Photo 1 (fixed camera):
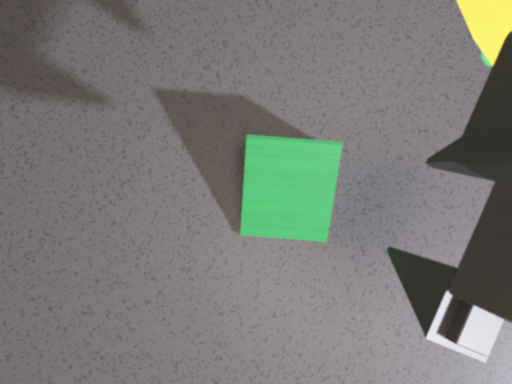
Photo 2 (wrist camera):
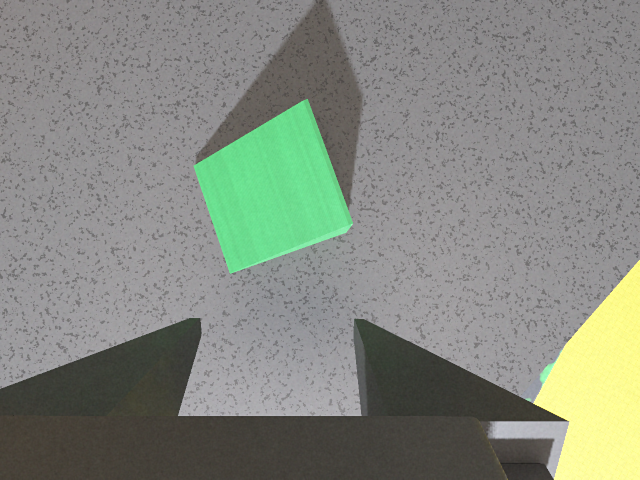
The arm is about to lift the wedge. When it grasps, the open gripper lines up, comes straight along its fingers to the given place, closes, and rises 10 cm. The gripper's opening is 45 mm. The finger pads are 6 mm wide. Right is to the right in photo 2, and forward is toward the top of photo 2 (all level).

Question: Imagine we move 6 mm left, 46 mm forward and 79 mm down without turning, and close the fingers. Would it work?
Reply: No.

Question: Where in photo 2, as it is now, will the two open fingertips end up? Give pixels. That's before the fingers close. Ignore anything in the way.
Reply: (232, 212) and (324, 213)
